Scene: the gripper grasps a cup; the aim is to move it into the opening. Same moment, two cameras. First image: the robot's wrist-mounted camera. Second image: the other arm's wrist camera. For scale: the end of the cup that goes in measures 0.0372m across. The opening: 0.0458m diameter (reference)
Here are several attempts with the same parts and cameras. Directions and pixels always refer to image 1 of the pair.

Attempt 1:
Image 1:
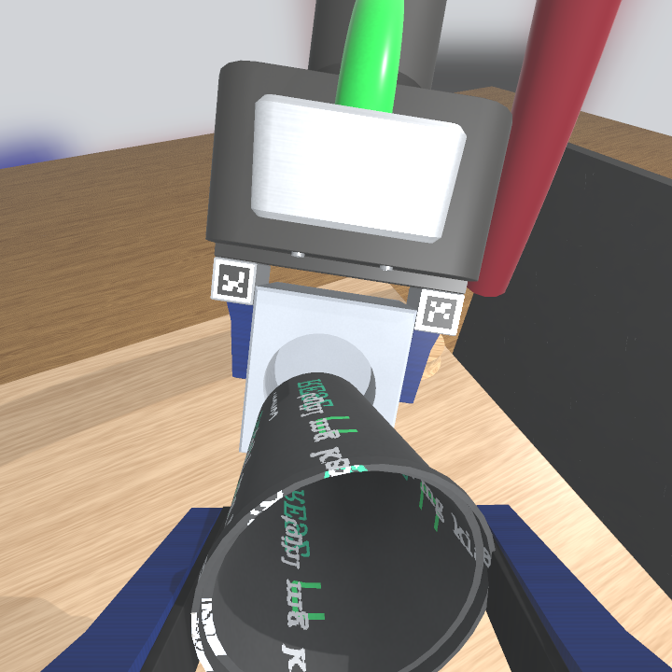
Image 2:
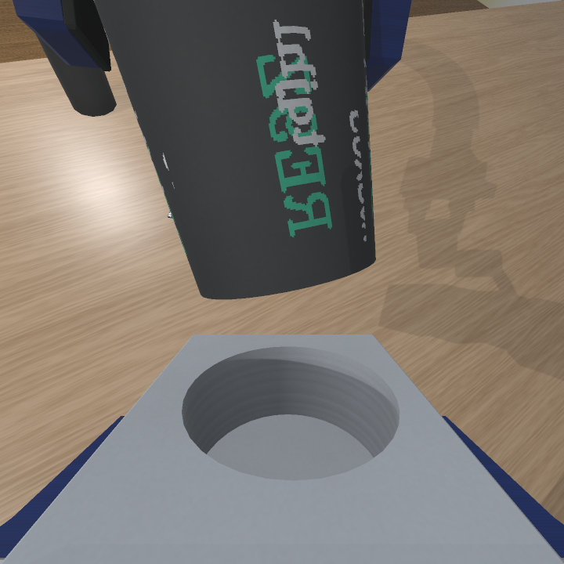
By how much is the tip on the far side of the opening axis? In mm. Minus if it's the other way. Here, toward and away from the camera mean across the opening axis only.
3
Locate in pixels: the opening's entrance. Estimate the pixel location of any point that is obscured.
x=319, y=388

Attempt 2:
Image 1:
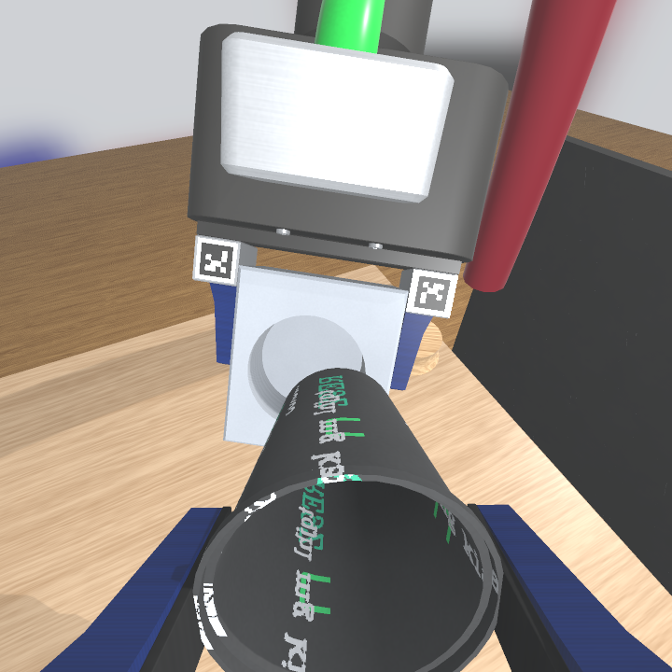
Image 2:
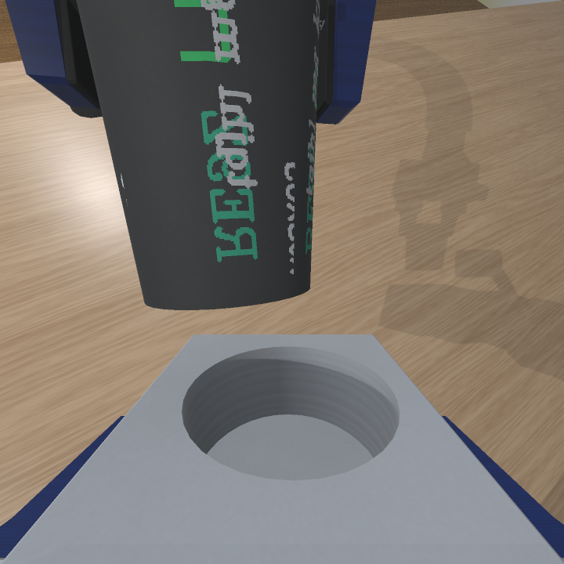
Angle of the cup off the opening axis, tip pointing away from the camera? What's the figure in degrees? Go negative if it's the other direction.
-3
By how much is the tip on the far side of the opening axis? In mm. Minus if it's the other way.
7
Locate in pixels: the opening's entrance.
x=306, y=373

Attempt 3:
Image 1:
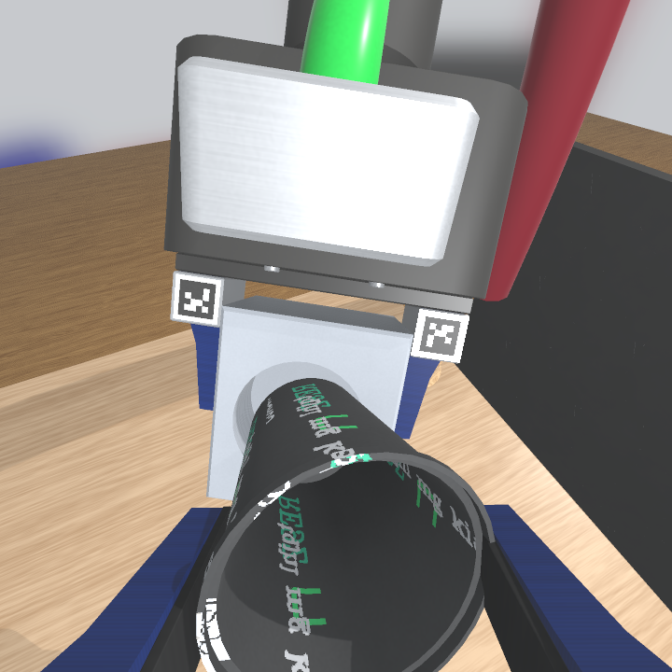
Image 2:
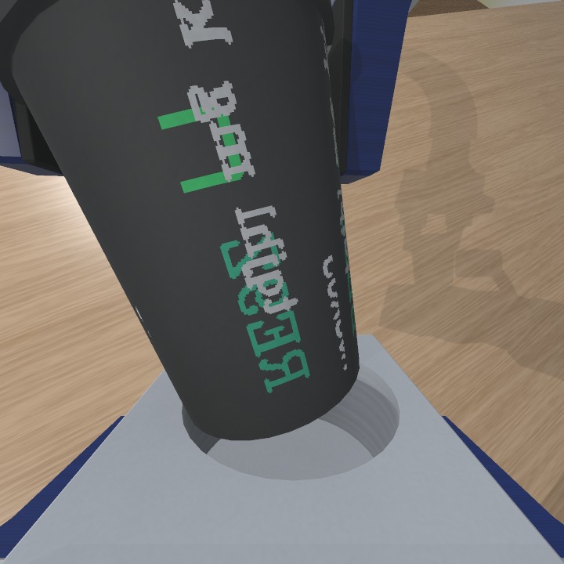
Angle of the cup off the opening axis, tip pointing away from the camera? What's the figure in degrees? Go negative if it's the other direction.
5
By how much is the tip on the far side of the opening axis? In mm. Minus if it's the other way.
-1
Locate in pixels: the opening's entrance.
x=298, y=425

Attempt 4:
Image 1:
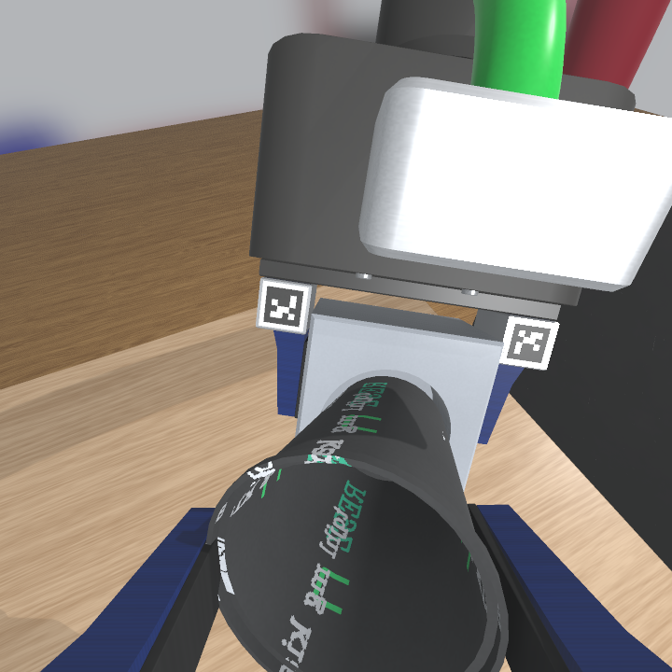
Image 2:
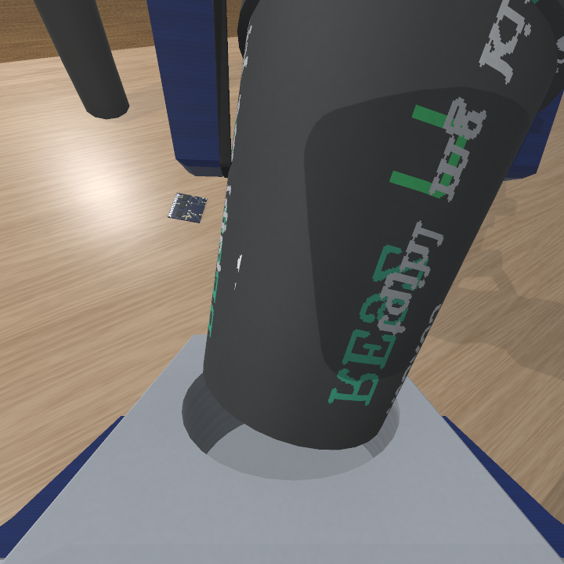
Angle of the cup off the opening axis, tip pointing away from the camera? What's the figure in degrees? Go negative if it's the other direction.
6
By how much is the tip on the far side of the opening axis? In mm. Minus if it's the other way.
-3
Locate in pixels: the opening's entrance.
x=383, y=432

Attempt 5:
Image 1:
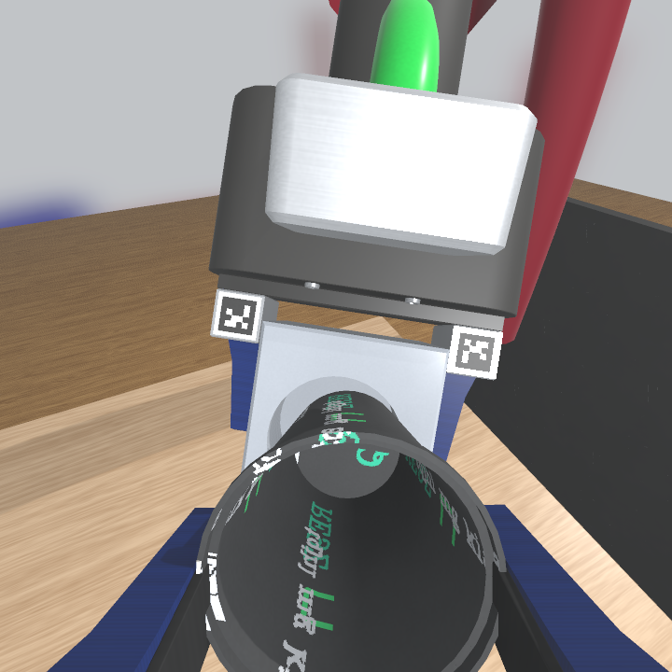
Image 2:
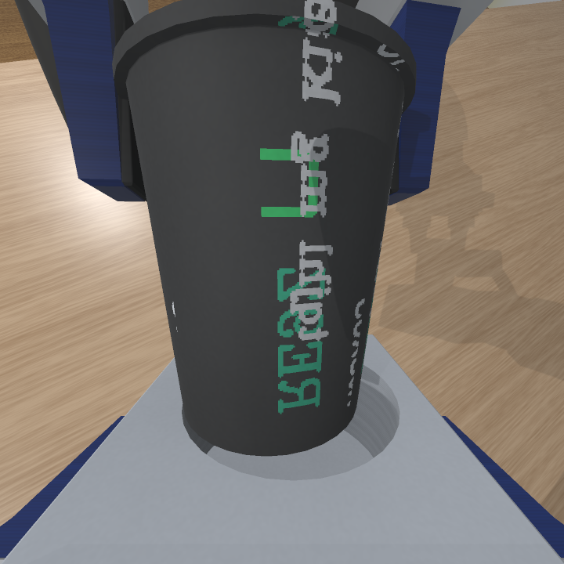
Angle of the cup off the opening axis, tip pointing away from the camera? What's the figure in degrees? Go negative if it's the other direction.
0
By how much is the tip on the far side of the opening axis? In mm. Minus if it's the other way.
0
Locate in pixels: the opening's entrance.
x=334, y=444
